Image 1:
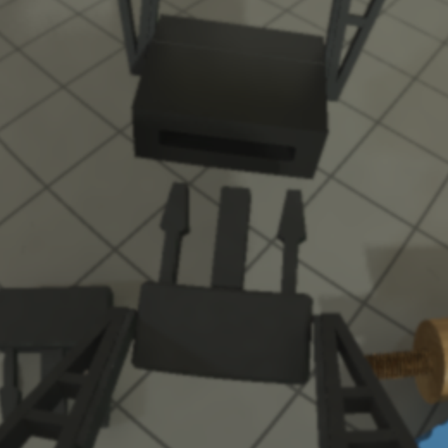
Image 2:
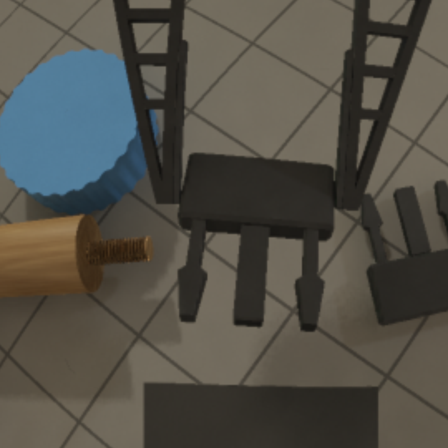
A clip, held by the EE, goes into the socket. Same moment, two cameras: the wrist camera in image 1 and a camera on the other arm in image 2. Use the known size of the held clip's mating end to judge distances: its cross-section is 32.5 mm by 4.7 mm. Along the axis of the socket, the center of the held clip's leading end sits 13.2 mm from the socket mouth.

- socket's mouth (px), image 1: (226, 146)
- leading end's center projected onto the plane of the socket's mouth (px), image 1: (241, 145)
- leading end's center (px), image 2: (248, 323)
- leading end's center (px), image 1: (236, 189)
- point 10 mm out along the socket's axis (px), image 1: (222, 179)
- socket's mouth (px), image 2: (263, 386)
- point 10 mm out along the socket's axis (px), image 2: (264, 338)

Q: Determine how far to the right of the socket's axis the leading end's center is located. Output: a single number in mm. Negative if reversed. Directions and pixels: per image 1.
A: 3

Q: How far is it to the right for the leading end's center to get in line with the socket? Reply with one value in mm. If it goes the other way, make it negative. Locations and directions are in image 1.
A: -3
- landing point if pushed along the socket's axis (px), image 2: (246, 385)

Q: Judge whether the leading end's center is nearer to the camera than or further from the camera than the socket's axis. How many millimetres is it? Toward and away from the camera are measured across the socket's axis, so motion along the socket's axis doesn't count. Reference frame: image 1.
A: nearer, 1 mm
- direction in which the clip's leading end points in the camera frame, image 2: [0.00, 0.88, -0.47]
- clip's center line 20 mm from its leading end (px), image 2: (254, 241)

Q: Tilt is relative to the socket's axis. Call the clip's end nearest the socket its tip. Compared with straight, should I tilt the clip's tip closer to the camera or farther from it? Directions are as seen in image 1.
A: Farther from the camera.

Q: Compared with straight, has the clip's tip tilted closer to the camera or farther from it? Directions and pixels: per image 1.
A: Closer to the camera.
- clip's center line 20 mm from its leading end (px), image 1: (228, 276)

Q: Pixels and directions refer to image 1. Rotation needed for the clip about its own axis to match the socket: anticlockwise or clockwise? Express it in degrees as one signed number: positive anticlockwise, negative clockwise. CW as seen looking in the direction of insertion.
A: -10

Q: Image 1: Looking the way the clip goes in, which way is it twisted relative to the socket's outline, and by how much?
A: Counterclockwise, 10°
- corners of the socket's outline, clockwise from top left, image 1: (158, 129), (297, 146), (293, 161), (158, 144)
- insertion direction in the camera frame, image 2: [0.00, 0.98, -0.22]

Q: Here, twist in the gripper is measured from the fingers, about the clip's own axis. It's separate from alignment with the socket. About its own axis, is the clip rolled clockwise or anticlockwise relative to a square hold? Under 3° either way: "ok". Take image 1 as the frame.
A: ok
